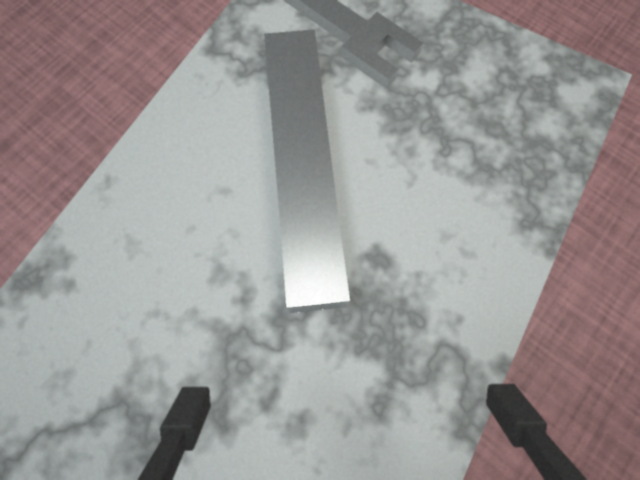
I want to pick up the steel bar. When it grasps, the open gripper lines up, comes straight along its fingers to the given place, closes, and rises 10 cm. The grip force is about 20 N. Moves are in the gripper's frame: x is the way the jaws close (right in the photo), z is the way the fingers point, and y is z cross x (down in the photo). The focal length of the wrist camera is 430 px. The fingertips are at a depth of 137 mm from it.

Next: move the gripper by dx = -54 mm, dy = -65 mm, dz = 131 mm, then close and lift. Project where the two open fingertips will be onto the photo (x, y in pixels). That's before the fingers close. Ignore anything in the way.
(164, 168) and (316, 167)

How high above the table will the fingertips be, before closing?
17 mm

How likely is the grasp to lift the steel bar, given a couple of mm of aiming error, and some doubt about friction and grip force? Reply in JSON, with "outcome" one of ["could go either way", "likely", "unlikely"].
{"outcome": "unlikely"}
